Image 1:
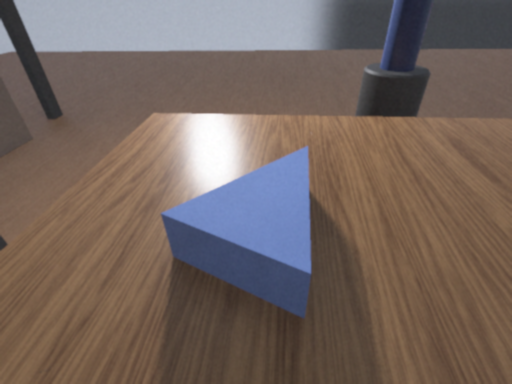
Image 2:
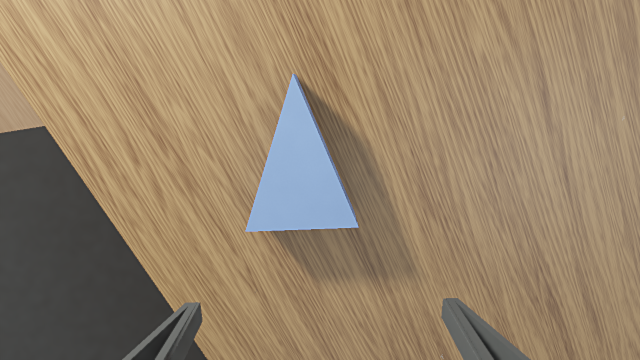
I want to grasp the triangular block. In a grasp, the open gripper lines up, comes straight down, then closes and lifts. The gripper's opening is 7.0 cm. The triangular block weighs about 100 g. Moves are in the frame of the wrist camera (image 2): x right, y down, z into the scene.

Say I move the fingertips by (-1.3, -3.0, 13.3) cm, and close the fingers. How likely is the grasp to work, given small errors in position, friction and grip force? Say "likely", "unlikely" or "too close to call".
likely

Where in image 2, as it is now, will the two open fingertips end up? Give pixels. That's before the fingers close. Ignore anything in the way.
(249, 191) and (352, 190)

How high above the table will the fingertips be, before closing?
1.7 cm

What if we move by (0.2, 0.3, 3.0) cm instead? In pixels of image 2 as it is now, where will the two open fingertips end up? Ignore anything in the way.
(235, 289) and (419, 286)

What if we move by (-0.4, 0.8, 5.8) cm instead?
(237, 280) and (388, 278)

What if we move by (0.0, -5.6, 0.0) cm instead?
(201, 118) and (441, 115)

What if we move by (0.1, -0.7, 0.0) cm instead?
(206, 288) and (446, 284)

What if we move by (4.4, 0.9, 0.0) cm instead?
(352, 342) and (592, 338)

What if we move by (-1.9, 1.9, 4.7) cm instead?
(196, 313) and (359, 310)

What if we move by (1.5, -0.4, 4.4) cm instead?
(273, 261) and (439, 259)
